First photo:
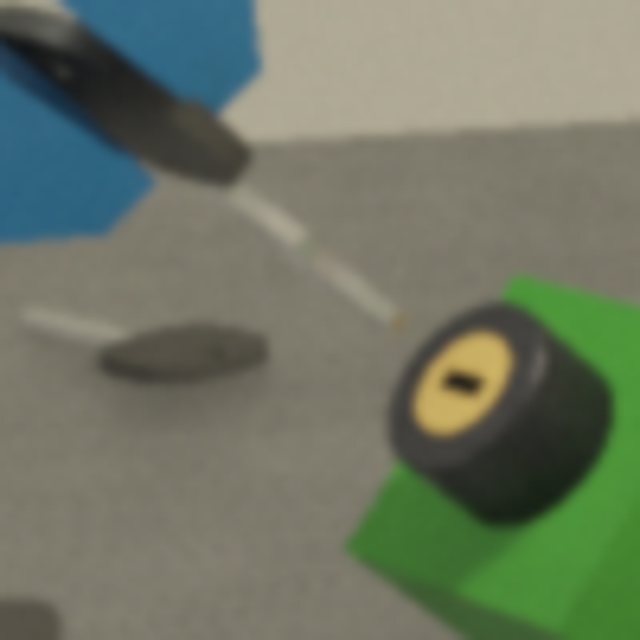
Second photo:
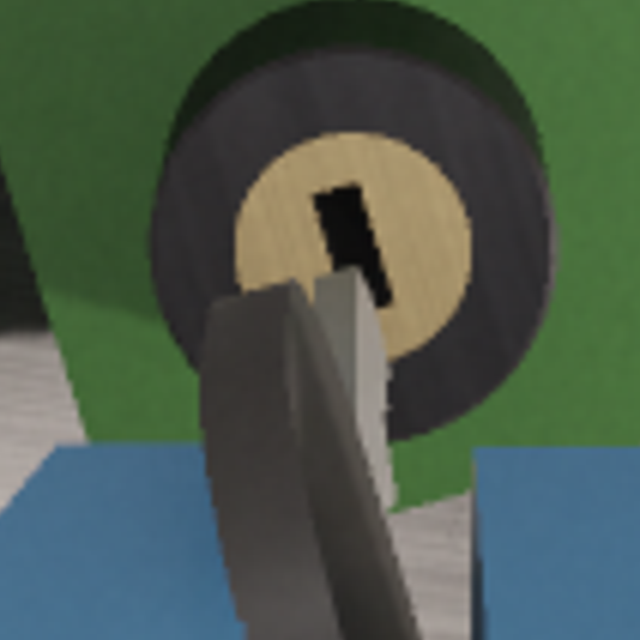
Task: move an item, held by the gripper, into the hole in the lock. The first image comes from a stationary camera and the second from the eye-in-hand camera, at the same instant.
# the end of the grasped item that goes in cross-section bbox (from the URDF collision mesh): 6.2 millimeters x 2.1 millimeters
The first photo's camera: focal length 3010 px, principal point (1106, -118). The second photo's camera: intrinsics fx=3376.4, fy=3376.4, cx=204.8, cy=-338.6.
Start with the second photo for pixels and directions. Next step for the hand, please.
It's lined up and straight, so slide it straight in.

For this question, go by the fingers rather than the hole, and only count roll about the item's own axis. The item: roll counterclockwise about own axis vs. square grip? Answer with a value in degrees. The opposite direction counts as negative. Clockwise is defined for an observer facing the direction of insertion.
16
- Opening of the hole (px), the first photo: (462, 383)
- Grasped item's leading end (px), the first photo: (396, 327)
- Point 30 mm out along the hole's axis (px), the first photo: (285, 237)
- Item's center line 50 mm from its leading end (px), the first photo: (74, 62)
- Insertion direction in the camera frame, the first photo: [0.47, 0.61, 0.64]
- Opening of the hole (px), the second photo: (352, 249)
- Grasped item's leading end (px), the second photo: (354, 314)
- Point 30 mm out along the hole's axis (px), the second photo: (350, 436)
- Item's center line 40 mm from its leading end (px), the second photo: (352, 631)
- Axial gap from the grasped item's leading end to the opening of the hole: 11.8 mm
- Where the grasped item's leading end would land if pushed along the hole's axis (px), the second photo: (355, 249)
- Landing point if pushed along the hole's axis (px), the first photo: (463, 382)

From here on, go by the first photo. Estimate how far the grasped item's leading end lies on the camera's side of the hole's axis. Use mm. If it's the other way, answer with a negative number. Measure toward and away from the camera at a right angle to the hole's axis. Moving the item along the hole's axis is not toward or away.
0.0
